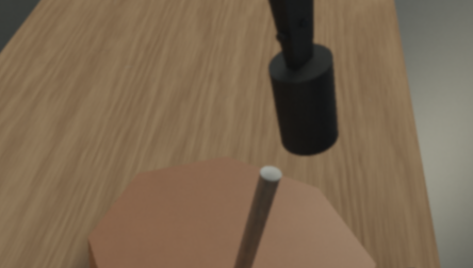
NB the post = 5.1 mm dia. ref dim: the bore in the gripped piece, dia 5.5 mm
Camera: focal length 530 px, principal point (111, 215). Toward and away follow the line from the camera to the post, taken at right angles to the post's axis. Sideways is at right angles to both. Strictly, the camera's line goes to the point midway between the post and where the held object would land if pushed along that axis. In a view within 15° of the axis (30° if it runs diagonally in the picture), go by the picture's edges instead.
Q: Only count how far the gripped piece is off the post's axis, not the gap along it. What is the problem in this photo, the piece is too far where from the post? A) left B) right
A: B
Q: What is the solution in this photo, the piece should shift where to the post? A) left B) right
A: A
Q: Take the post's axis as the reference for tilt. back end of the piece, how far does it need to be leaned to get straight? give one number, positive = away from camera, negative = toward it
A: +9.5°
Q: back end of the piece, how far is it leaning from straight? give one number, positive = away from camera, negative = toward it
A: -9.5°
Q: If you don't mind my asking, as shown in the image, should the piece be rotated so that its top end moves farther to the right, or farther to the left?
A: Its top end should move 18.1° farther to the right.
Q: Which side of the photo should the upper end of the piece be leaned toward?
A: The right.
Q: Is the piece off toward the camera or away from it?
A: away
